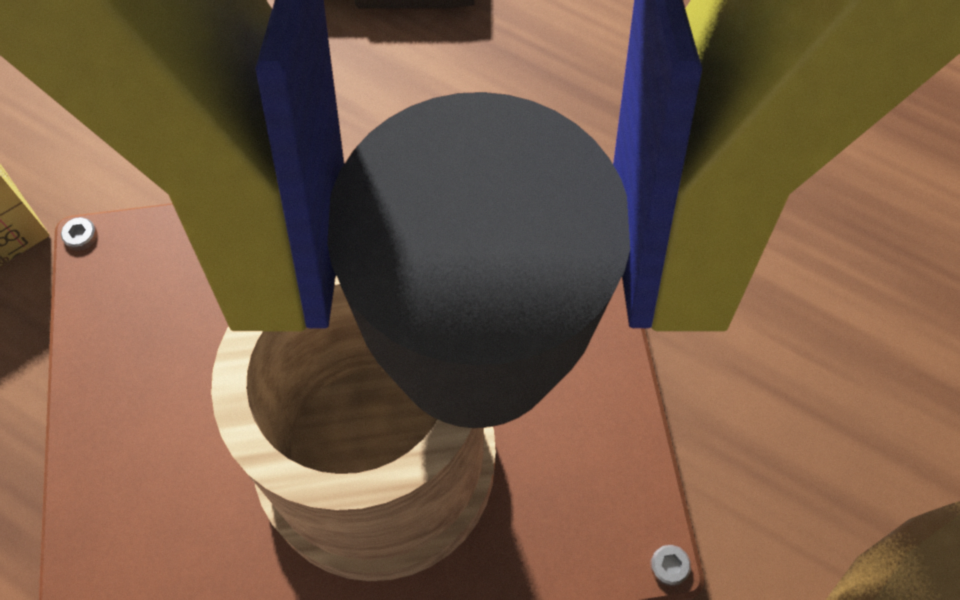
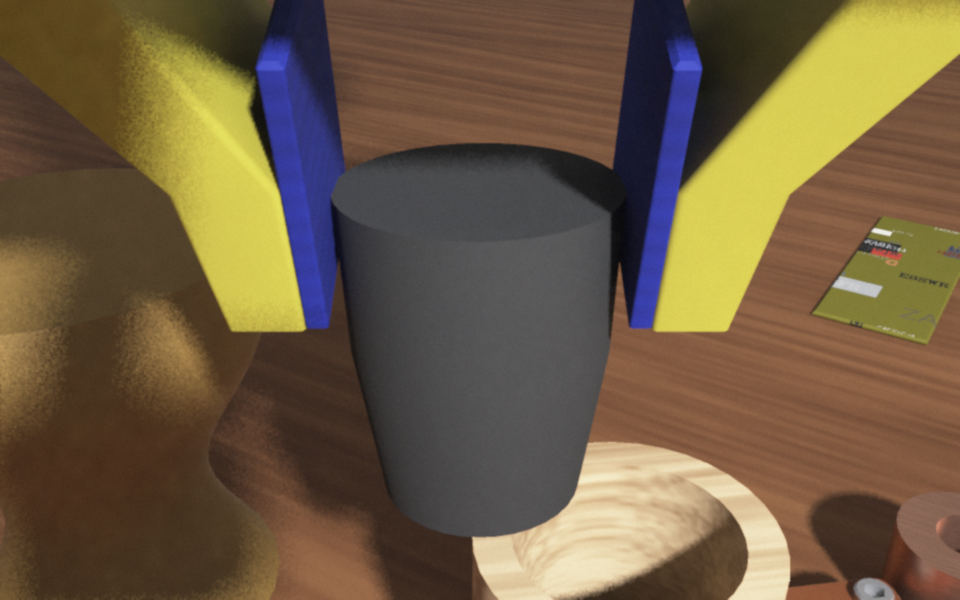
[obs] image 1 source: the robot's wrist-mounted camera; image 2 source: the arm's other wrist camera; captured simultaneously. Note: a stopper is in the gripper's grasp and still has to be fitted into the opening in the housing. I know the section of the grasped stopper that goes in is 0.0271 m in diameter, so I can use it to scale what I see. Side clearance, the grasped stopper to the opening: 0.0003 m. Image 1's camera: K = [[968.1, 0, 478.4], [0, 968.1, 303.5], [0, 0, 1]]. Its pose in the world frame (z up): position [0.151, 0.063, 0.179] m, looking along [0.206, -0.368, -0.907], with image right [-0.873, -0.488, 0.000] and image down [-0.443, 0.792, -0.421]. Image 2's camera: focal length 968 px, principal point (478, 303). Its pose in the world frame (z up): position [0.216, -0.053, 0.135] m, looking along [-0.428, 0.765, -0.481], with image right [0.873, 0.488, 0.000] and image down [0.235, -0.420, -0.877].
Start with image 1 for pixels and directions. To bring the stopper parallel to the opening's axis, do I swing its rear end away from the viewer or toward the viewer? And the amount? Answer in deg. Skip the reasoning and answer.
Away, 3 degrees
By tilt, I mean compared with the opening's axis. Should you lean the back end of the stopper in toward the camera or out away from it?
away
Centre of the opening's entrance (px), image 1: (348, 374)
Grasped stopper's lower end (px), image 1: (476, 344)
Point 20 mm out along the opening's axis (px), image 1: (327, 313)
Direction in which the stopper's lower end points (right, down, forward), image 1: [-0.01, 0.38, 0.92]
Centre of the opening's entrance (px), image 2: (628, 536)
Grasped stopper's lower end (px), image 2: (481, 474)
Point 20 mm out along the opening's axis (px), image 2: (642, 395)
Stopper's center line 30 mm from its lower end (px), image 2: (479, 226)
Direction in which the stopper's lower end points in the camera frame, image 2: [0.01, 0.90, 0.44]
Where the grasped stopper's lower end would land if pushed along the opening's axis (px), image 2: (481, 538)
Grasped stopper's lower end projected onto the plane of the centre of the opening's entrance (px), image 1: (476, 371)
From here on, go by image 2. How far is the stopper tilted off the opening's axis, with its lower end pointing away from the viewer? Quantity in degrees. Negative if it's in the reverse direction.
-3
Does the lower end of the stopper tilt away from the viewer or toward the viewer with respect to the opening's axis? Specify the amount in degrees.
Toward, 3 degrees
